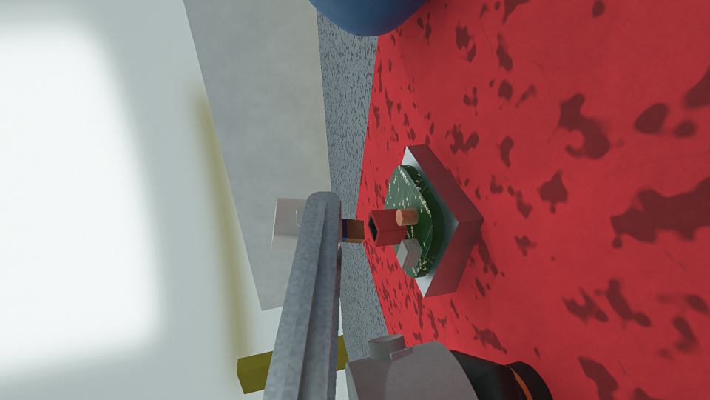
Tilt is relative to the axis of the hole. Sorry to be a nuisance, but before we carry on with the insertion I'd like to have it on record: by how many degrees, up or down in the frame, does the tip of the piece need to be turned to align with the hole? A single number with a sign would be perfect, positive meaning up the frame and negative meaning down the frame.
+10°
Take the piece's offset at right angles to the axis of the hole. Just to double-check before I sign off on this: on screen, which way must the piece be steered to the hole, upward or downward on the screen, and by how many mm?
Upward, 1.3 mm
